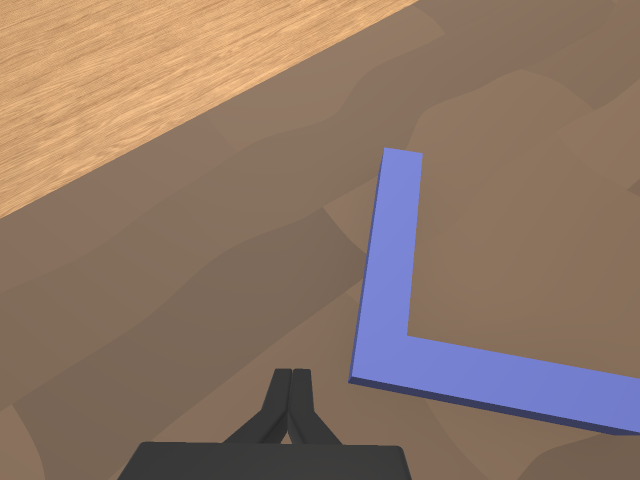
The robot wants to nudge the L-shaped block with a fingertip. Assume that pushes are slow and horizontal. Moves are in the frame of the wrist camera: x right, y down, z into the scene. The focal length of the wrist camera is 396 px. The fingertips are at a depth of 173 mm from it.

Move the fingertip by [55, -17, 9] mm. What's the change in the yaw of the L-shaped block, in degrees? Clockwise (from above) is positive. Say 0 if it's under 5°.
-17

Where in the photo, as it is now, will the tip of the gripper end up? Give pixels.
[413, 336]

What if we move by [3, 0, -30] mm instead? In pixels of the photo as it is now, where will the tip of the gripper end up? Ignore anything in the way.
[294, 409]

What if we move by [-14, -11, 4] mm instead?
[260, 351]

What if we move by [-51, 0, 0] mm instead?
[175, 379]
